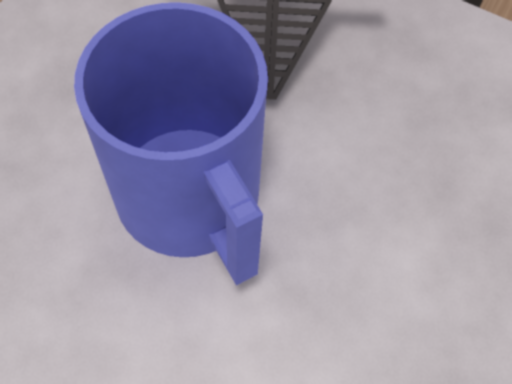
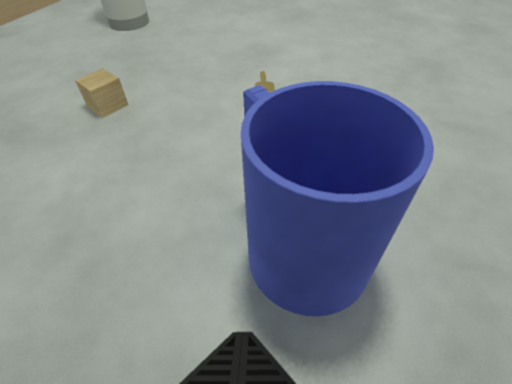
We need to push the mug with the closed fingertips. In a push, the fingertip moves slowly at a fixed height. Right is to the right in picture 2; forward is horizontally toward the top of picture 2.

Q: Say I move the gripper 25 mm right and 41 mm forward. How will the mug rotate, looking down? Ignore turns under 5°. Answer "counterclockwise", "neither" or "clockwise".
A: neither
